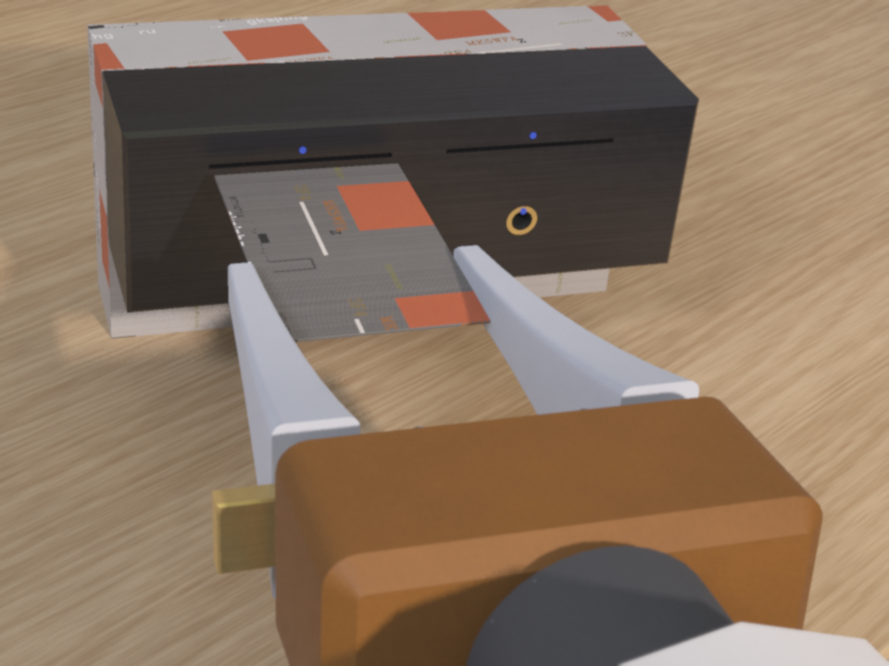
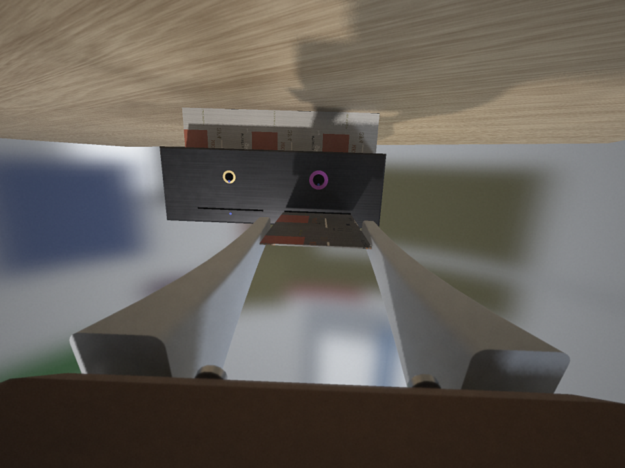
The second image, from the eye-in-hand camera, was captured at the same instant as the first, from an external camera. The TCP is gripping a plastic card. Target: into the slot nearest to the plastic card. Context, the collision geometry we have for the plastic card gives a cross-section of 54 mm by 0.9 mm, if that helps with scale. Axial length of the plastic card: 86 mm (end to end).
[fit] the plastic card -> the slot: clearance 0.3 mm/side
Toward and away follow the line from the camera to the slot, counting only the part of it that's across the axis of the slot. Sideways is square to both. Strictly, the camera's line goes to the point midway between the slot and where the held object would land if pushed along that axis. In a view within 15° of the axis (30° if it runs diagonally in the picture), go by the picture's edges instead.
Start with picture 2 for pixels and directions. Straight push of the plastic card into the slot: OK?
Yes. It's lined up and straight, so guide it straight in.
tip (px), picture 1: (307, 170)
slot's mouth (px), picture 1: (302, 160)
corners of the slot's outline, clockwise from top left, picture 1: (211, 164), (389, 152), (389, 157), (211, 168)
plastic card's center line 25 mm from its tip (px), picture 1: (328, 212)
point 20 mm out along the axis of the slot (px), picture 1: (318, 193)
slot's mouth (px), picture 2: (317, 212)
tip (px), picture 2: (317, 213)
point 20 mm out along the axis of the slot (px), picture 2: (317, 217)
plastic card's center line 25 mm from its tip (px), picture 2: (316, 220)
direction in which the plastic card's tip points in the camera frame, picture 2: [0.03, -0.24, 0.97]
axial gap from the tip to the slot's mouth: 6.1 mm
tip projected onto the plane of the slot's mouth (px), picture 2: (317, 212)
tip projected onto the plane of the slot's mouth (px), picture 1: (302, 160)
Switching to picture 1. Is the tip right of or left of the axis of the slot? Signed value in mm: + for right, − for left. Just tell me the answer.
0.2
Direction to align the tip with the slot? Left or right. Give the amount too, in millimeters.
0.2 mm left
